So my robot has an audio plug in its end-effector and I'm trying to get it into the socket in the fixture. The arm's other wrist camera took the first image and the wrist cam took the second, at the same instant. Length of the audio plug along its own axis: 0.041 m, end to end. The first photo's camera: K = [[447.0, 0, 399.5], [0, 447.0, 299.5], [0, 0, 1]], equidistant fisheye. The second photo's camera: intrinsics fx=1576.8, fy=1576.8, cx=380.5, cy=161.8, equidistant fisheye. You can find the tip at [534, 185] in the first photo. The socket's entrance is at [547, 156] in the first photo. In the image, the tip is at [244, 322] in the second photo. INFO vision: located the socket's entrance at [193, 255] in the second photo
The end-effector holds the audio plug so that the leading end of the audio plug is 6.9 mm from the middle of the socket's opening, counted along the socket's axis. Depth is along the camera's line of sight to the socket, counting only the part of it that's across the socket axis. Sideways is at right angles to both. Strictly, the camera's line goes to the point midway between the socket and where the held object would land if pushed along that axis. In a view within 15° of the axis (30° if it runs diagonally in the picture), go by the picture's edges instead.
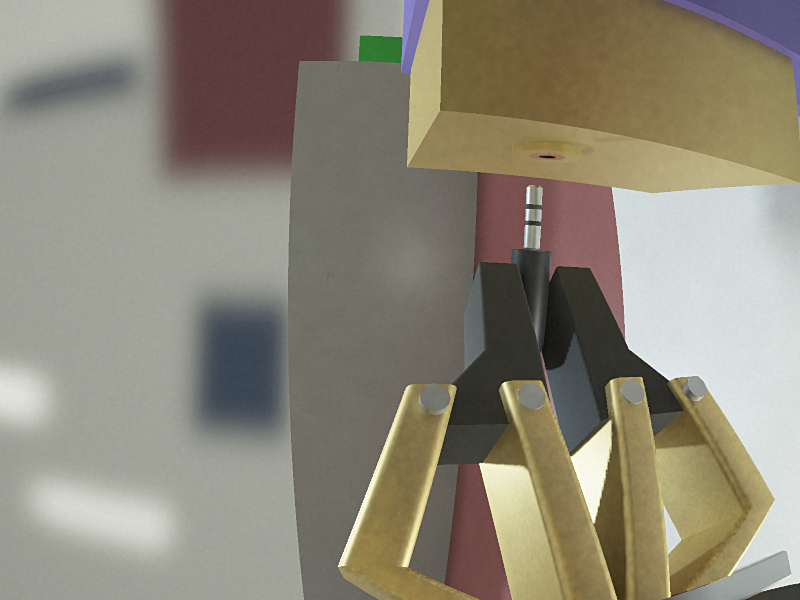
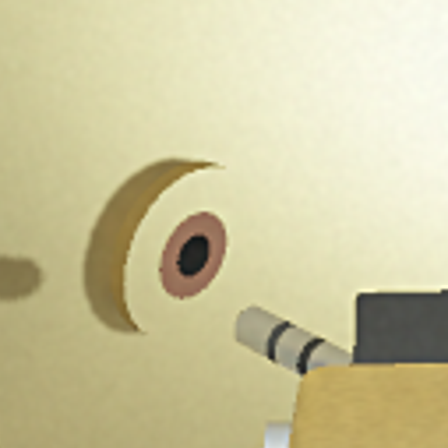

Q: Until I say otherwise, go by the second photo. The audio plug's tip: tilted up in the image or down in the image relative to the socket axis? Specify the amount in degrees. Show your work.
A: Tip at [244, 322]
10 mm back along its center line: [333, 368]
If it were straight, that would be at [333, 368]
The difference has a component of 0.0 px down in the image
At about 12.5 px/mm, that's 0.0 / 12.5 = 0.0 mm
Its back end leans asin(0.0 / 10) = 0° that way
Answer: 0°

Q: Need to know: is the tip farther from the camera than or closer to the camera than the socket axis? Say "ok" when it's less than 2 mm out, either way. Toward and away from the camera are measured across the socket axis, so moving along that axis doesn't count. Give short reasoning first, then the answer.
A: The second photo: tip at [244, 322], socket at [193, 255]
The first photo: tip at [534, 185], socket at [547, 156]
Let g be the gap along the axis, d the offset away from the second photo's camera, and s the offset downward in the second photo
s ≈ 3.1 mm
In the second photo it looks 6.2 mm out along the axis: 0.77 g + 0.64 d - 0.01 s = 6.2
In the first photo it looks -2.6 mm across the axis (right is positive): -0.93 d - 0.38 s = -2.6
Solving: g = 6.8 mm, d = 1.5 mm
Answer: ok

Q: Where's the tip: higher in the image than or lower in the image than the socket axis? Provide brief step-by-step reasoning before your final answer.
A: Tip at [244, 322], socket at [193, 255]
Gap along the axis ≈ 6.9 mm
Pushed straight in, it lands at [187, 293]
Its miss has a component of 36.6 px down in the image
Scale that way ≈ 11.63 px/mm
Offset = 36.6 / 11.63 = 3.1 mm
Answer: lower

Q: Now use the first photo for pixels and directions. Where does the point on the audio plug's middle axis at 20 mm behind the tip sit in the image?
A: [529, 277]

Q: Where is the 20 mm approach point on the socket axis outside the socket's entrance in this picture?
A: [543, 246]

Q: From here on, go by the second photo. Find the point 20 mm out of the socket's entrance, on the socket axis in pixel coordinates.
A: [370, 342]

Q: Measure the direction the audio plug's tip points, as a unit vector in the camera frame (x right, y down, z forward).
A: [-0.76, -0.30, 0.57]

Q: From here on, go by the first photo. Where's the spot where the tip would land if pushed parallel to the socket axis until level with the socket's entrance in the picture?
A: [535, 154]

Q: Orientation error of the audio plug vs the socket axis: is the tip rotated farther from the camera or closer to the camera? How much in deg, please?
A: 0°

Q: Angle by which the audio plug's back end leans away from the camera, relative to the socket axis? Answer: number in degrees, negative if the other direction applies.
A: 0

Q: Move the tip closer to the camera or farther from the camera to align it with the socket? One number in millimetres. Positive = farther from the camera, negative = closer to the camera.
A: 2.3

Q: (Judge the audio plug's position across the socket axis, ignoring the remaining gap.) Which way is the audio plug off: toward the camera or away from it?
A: Toward the camera, 2.3 mm.
